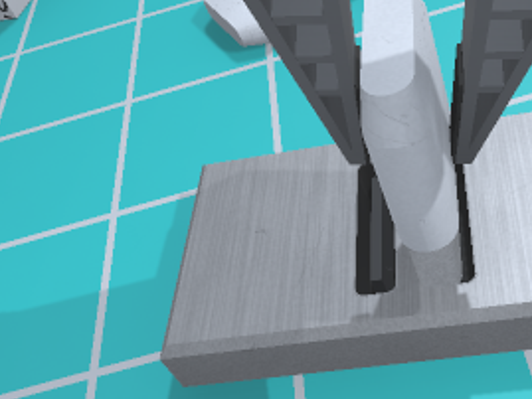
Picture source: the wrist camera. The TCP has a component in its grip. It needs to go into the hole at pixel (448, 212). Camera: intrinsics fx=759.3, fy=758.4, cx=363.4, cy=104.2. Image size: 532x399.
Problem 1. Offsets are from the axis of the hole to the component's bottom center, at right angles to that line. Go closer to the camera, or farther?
Farther.

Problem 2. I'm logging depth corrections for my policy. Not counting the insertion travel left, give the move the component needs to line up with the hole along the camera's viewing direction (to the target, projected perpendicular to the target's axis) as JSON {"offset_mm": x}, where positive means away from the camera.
{"offset_mm": 7}

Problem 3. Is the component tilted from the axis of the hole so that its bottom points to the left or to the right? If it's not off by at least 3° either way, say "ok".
ok

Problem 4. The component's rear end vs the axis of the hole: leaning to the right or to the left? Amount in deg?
0.0°
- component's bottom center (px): (437, 210)
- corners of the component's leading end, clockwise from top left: (416, 148), (452, 142), (463, 284), (420, 289)
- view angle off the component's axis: 39.0°
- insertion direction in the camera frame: [0.24, 0.71, 0.67]
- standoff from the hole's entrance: 10 mm
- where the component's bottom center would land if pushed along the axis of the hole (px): (446, 241)
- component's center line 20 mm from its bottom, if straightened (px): (416, 134)
